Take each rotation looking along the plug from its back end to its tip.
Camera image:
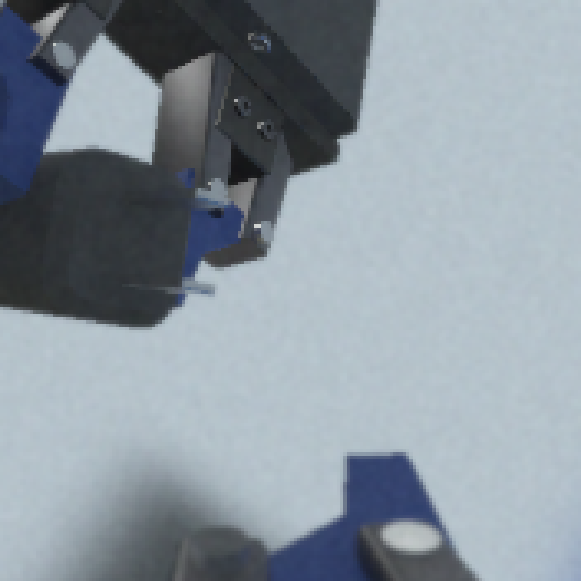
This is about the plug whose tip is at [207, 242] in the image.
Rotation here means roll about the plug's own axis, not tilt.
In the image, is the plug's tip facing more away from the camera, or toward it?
toward

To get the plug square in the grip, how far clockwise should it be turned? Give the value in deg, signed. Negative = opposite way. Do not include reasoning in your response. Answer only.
-20
